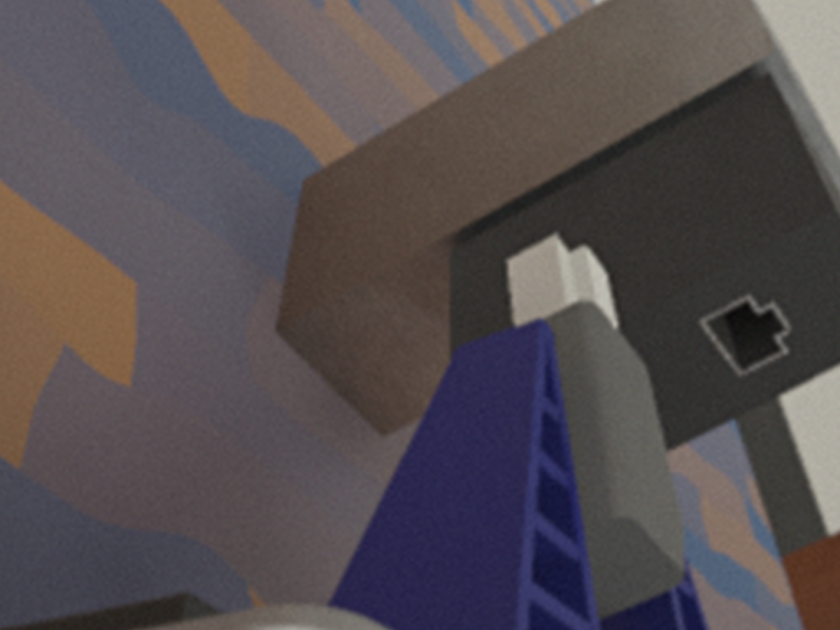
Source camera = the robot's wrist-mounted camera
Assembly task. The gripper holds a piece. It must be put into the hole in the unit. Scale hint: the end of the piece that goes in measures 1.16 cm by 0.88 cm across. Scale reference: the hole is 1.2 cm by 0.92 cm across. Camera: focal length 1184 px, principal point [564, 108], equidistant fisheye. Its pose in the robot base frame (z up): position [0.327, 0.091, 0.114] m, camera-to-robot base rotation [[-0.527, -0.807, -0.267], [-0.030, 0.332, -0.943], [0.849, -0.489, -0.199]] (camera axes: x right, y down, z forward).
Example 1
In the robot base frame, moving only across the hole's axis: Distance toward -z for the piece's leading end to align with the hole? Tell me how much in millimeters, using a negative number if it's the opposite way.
-12.7
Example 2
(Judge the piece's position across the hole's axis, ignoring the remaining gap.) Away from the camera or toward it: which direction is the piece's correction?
Away from the camera.
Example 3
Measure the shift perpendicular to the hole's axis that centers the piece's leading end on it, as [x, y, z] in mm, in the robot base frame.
[-30.7, -6.6, 12.7]
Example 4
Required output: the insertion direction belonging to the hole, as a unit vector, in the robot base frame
[0.21, -0.98, 0.00]
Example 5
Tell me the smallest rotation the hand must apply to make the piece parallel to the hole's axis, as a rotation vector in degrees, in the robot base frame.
[-1, 0, 0]
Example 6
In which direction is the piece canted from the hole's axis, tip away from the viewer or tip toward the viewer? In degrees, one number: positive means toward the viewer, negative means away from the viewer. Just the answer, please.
0
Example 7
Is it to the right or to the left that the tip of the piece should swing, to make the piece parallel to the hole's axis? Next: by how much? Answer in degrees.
1° right
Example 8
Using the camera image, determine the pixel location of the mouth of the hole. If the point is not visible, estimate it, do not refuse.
[744, 336]
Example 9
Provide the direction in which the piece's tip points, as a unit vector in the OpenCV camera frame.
[-0.10, -0.48, 0.87]
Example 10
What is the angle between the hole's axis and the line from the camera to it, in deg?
43
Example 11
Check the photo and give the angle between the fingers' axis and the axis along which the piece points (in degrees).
13
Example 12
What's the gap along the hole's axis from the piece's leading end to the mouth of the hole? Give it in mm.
10.1 mm
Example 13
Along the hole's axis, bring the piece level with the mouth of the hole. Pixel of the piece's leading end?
[549, 230]
